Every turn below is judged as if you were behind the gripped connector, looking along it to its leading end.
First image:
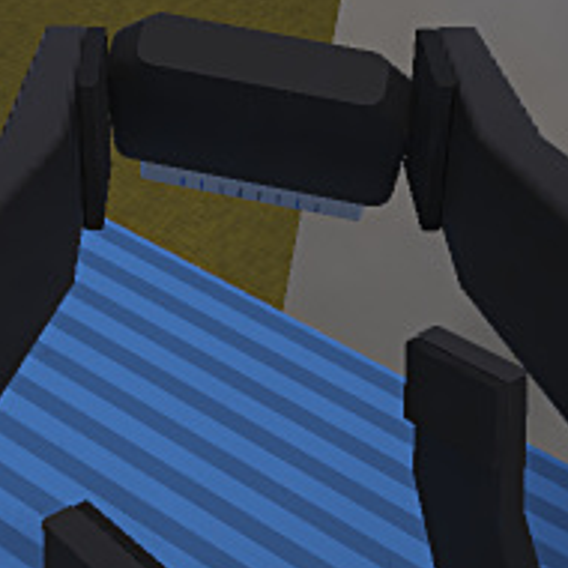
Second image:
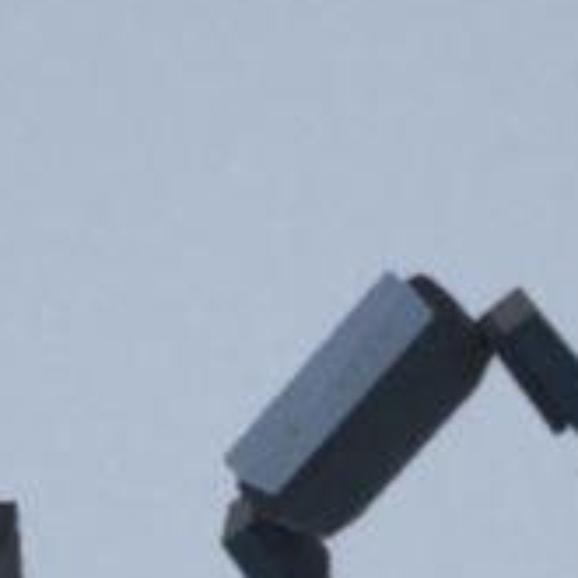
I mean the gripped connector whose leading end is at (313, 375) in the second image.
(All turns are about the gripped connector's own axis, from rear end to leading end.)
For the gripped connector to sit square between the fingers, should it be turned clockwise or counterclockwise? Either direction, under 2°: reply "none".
Counterclockwise
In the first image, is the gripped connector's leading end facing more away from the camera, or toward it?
Away
